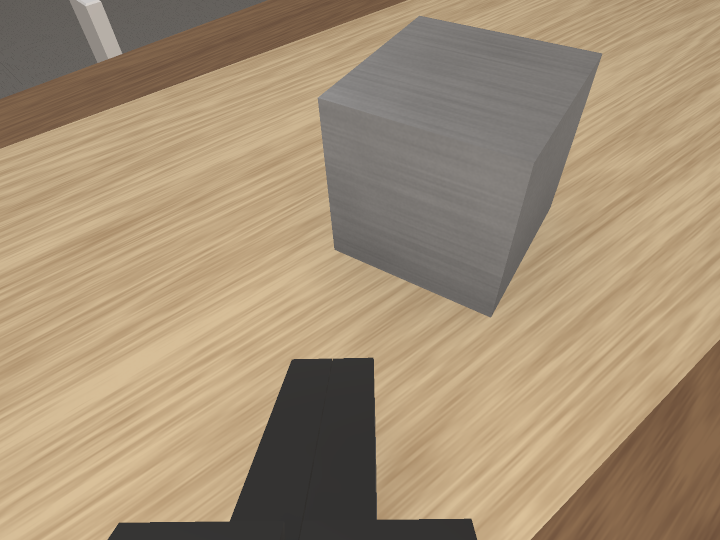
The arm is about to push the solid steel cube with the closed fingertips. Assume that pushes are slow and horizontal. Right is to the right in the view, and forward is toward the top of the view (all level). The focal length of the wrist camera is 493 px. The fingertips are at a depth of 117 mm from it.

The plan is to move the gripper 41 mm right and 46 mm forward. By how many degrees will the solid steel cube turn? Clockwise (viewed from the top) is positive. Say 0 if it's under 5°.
-25

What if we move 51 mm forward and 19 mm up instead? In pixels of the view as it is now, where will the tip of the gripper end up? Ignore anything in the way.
(335, 195)
